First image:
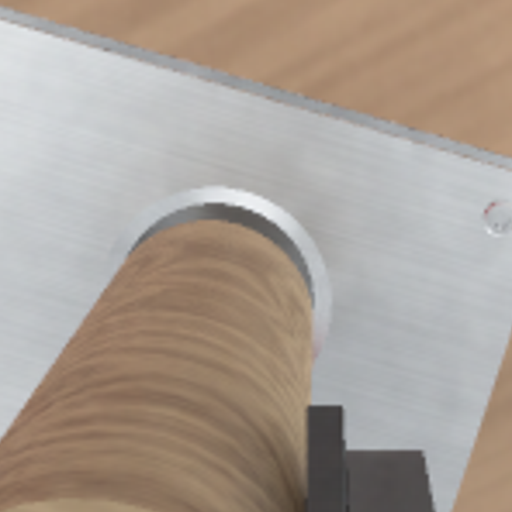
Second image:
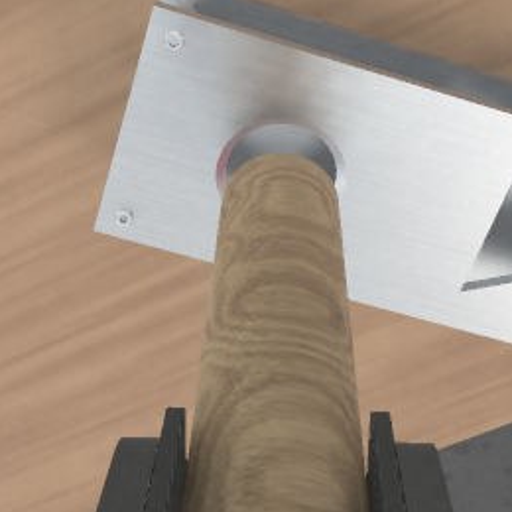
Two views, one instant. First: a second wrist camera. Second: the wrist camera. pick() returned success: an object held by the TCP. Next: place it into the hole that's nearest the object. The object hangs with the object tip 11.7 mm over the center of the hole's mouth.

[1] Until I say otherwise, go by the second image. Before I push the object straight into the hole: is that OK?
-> Yes. It's lined up and straight, so push it straight in.
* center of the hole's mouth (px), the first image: (215, 303)
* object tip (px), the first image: (209, 323)
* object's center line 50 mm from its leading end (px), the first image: (168, 449)
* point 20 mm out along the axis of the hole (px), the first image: (204, 339)
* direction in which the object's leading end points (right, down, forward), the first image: [0.01, -0.26, 0.97]
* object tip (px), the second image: (280, 205)
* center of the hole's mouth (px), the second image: (281, 177)
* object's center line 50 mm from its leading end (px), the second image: (277, 370)
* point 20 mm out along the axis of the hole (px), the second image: (279, 227)
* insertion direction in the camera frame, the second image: [0.00, -0.43, 0.90]
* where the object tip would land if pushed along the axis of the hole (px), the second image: (281, 177)
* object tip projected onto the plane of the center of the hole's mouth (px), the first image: (215, 303)
